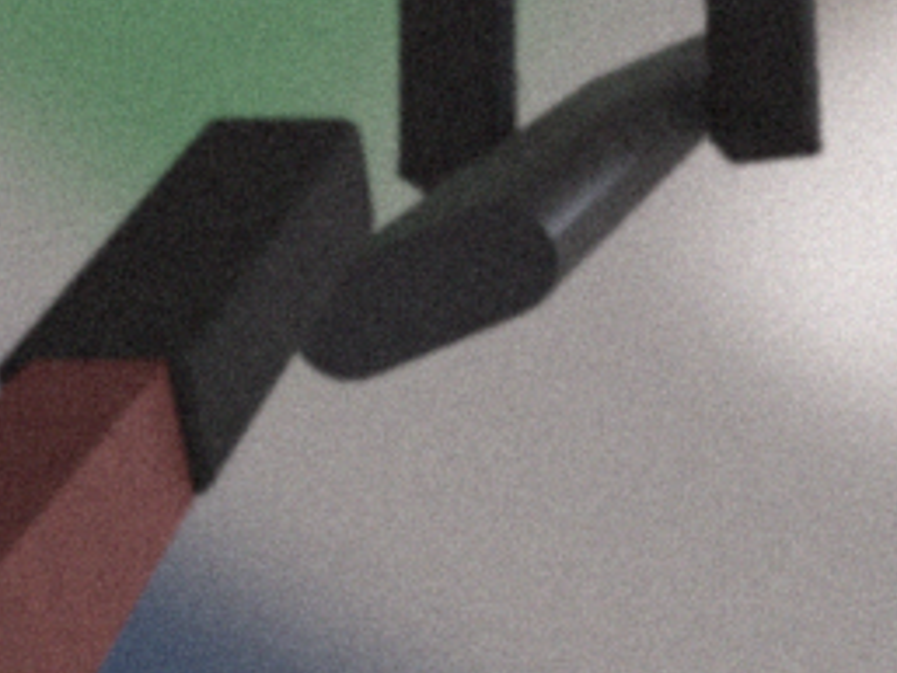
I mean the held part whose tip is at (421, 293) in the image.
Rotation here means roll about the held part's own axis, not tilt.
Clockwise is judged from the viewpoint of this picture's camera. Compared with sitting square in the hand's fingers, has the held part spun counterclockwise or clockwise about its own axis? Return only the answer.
counterclockwise
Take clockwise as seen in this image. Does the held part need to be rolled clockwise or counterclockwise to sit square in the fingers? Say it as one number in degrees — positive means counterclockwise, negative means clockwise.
-17
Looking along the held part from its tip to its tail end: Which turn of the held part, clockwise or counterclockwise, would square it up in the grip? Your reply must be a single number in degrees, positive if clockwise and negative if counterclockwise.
17
